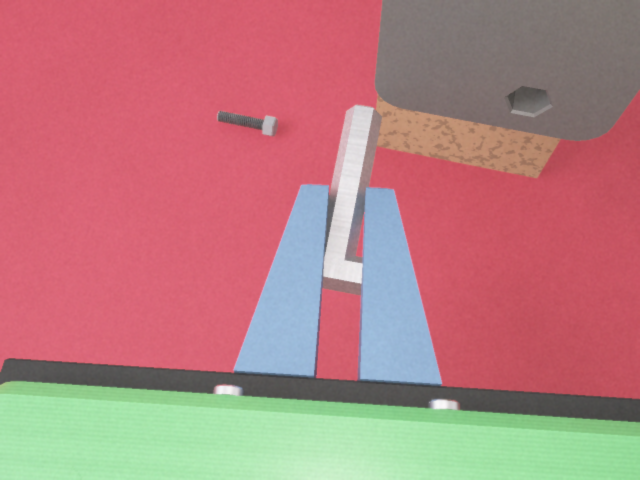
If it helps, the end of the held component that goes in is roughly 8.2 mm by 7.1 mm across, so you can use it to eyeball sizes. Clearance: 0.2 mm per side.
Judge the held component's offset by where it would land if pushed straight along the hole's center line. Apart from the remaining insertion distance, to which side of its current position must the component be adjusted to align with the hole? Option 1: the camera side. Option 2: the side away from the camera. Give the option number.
1
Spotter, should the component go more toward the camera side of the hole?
Yes
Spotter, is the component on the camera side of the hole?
No
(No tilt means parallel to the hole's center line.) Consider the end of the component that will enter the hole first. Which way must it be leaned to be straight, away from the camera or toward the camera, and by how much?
Away from the camera, 13°
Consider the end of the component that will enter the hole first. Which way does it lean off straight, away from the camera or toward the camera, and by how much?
Toward the camera, 13°
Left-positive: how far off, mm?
33.4 mm
